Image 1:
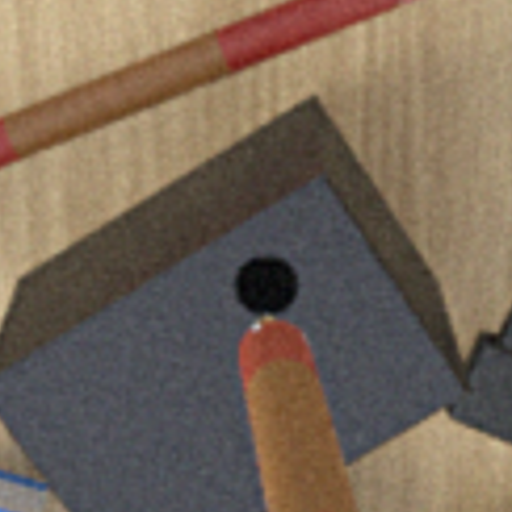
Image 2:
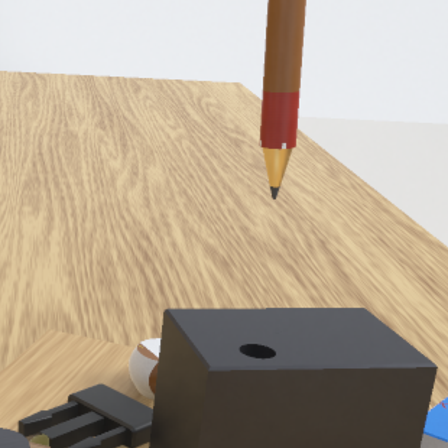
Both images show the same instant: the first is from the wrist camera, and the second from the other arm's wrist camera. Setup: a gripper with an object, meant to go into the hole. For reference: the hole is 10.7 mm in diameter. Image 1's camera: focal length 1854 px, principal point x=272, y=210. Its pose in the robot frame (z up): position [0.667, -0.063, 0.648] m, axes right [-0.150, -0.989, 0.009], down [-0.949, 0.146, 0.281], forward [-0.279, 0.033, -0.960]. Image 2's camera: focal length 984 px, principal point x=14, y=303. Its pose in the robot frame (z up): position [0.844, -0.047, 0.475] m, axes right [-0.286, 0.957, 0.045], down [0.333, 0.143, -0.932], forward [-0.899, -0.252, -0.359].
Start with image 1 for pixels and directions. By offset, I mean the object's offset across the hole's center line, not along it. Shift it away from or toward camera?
Away

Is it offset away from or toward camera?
Toward

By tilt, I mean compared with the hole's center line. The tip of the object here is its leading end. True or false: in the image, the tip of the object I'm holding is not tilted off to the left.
False

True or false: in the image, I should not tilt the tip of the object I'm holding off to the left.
True
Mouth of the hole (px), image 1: x=266, y=285
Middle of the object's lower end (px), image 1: x=265, y=317
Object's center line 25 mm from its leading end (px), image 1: x=281, y=385
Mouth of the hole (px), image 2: x=257, y=351
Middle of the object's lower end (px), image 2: x=274, y=198
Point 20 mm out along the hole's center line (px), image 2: x=266, y=286
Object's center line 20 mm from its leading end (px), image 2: x=279, y=122
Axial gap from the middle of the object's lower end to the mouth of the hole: 48.5 mm
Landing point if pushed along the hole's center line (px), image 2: x=250, y=366
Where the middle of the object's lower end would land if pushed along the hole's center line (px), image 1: x=263, y=217

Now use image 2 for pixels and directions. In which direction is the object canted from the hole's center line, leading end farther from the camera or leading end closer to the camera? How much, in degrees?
1° closer
